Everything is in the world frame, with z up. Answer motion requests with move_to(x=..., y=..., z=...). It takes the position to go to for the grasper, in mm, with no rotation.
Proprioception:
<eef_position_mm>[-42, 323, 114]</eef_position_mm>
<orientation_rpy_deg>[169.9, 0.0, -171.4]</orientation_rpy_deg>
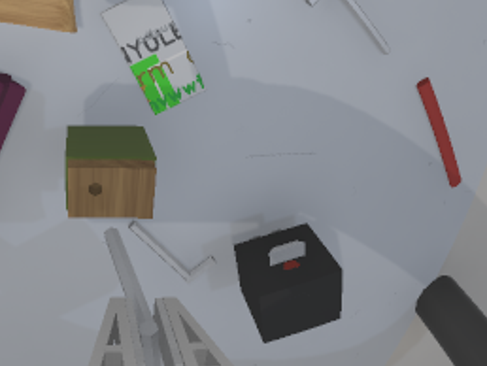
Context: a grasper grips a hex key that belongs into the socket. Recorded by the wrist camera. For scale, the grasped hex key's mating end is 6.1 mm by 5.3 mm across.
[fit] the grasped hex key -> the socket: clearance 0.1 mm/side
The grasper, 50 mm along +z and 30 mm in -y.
move_to(x=-42, y=293, z=164)
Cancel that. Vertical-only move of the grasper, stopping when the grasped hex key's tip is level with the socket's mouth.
move_to(x=-42, y=323, z=92)
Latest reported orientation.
[169.9, 0.0, -171.4]
